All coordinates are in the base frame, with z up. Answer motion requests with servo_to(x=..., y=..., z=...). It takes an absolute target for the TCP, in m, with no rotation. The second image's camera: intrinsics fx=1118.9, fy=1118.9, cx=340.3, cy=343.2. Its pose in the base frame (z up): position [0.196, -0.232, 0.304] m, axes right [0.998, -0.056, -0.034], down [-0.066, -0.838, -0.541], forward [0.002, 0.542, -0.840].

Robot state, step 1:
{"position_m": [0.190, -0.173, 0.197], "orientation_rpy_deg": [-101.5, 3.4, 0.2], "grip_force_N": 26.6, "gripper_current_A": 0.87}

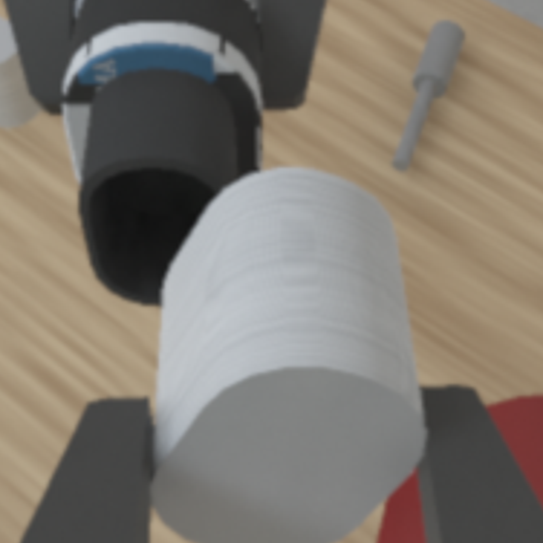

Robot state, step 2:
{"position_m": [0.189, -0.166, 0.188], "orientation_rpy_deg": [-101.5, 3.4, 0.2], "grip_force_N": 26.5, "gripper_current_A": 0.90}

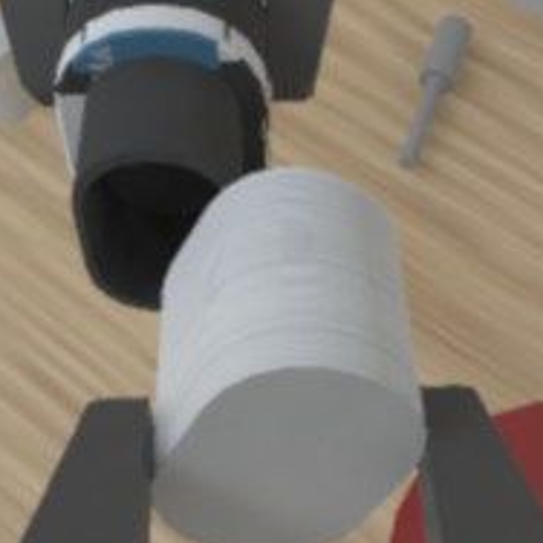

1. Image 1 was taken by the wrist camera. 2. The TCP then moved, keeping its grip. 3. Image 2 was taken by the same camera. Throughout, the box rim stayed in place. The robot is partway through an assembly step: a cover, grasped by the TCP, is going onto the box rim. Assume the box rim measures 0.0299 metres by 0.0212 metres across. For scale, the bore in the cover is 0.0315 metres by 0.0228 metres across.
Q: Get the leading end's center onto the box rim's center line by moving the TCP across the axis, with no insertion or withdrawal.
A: servo_to(x=0.174, y=-0.165, z=0.193)
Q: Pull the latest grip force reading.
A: 26.5 N
